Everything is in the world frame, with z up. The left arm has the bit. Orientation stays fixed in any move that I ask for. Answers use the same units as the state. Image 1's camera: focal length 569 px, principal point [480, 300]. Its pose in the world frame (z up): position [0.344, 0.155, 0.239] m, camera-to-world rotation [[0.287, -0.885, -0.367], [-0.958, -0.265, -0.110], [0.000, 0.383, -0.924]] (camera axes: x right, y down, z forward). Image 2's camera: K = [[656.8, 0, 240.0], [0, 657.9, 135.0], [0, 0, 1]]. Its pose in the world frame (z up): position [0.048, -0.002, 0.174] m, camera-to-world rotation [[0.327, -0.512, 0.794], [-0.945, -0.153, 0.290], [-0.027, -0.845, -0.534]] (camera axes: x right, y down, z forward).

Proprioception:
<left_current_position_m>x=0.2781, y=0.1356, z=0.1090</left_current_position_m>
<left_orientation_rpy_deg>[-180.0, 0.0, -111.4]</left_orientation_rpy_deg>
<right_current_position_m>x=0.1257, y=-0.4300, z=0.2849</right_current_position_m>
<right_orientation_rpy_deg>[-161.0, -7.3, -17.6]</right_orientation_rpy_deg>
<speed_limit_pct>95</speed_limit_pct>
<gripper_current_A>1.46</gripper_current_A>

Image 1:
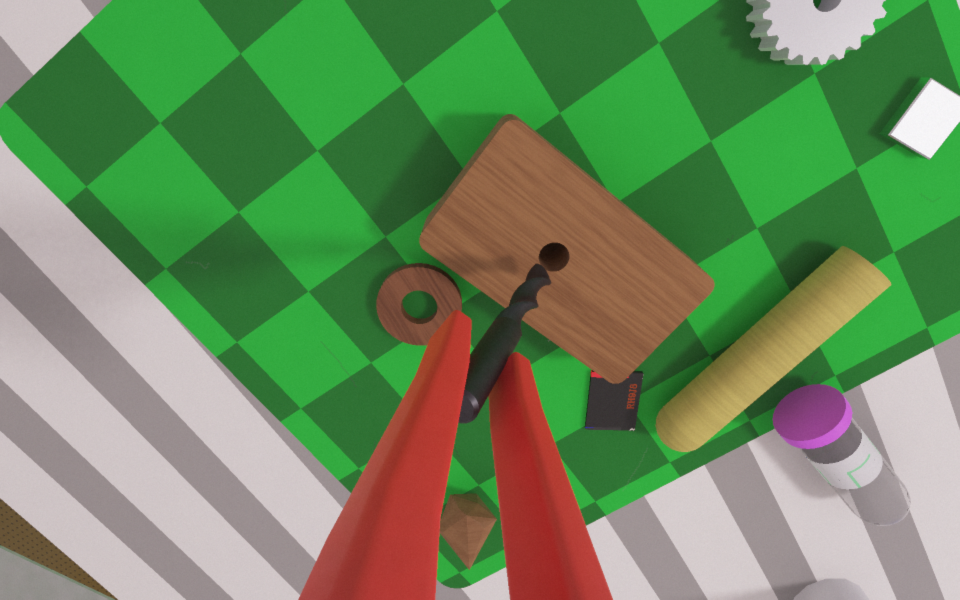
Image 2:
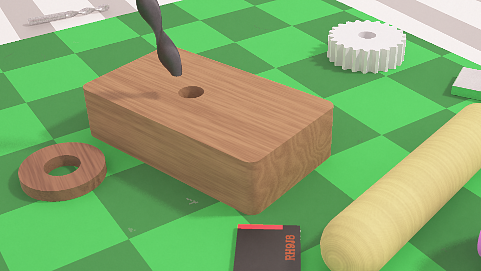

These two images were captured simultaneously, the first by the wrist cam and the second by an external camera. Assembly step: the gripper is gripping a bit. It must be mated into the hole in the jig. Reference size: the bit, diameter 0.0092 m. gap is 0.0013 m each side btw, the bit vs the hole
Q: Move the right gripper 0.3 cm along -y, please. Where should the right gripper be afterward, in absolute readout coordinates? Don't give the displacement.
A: x=0.1257, y=-0.4330, z=0.2849
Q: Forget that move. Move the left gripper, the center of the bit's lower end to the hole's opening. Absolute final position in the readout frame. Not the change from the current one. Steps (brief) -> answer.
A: Now at x=0.2781, y=0.1356, z=0.1090
Move by x=0.0044, y=-0.0044, z=-0.0109
x: 0.2781 + 0.0044 = 0.2825
y: 0.1356 - 0.0044 = 0.1312
z: 0.1090 - 0.0109 = 0.0981
So: x=0.2825, y=0.1312, z=0.0981
